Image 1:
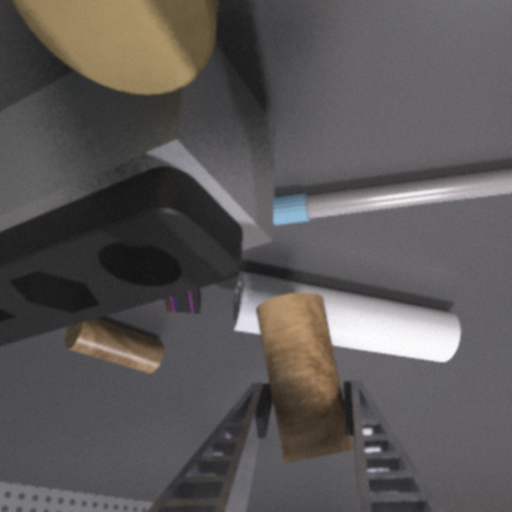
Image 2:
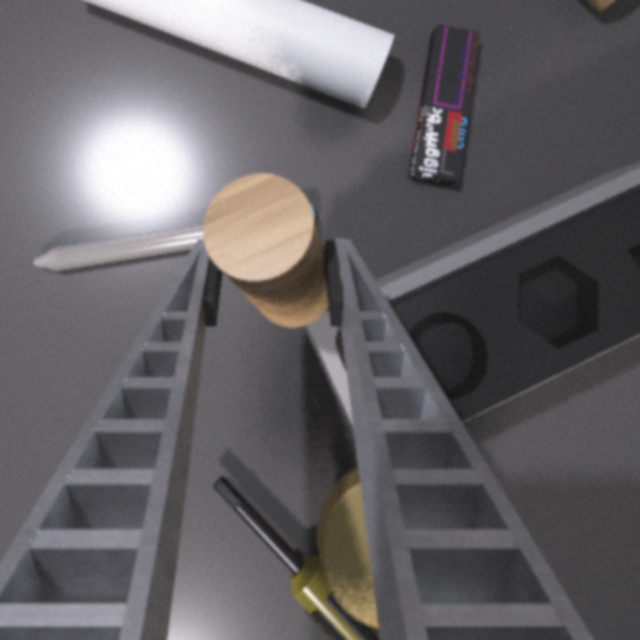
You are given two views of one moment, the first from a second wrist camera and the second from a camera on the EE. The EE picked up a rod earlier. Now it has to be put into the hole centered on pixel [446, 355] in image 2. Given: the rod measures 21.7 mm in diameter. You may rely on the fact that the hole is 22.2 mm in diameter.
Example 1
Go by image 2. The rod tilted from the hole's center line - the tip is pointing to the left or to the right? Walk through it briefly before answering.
Tip at [292, 285]
30 mm back along its center line: [273, 253]
If it were straight, that would be at [297, 284]
The difference has a component of 23.8 px to the left
At about 4.58 px/mm, that's 23.8 / 4.58 = 5.2 mm
Its tail end leans asin(5.2 / 30) = 10° that way, so its tip points to the right
Answer: right
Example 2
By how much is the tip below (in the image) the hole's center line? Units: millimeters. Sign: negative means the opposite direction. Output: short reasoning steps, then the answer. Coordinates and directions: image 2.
Tip at [292, 285], hole at [446, 355]
Gap along the axis ≈ 3.3 mm
Pushed straight in, it lands at [292, 285]
Its miss has a component of 69.8 px toward the top of the picture
Scale that way ≈ 3.85 px/mm
Offset = 69.8 / 3.85 = 18.1 mm
Answer: -18.1
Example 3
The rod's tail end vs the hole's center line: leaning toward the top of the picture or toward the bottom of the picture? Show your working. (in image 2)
Tip at [292, 285]
30 mm back along its center line: [273, 253]
If it were straight, that would be at [297, 284]
The difference has a component of 31.7 px toward the top of the picture
At about 4.64 px/mm, that's 31.7 / 4.64 = 6.8 mm
Its tail end leans asin(6.8 / 30) = 13° that way, so its tip points toward the bottom of the picture
Answer: up
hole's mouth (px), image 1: [140, 265]
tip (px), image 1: [289, 305]
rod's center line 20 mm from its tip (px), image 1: [301, 366]
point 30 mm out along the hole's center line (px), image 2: [486, 370]
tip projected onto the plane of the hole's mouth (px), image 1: [290, 296]
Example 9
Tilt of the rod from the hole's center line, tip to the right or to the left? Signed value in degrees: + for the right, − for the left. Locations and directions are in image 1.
-13
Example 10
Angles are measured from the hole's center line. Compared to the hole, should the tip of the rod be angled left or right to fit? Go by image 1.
Right.
